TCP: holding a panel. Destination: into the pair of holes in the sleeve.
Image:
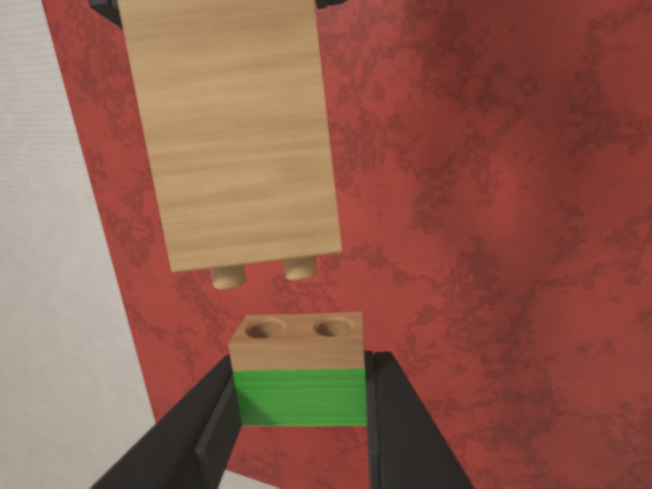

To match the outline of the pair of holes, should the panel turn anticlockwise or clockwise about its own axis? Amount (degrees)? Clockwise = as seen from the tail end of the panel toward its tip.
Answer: clockwise, 7 degrees
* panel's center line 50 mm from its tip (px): [232, 62]
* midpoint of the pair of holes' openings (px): [299, 326]
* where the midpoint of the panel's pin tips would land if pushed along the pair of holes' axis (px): [272, 328]
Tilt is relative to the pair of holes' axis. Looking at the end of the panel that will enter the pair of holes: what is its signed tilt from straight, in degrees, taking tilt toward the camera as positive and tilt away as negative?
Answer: 6°
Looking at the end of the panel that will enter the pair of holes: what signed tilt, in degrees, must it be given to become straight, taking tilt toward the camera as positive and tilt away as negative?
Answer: -6°
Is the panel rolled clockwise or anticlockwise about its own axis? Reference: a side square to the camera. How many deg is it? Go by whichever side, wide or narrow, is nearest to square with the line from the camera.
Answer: clockwise, 10 degrees
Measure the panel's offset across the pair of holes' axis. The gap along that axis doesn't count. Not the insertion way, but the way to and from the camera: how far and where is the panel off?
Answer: 1 mm too far from the camera
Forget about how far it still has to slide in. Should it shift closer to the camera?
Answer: Yes
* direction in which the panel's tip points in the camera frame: [0.12, 0.98, 0.17]
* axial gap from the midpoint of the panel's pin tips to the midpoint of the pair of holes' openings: 13 mm
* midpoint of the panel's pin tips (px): [266, 280]
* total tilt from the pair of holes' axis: 6 degrees
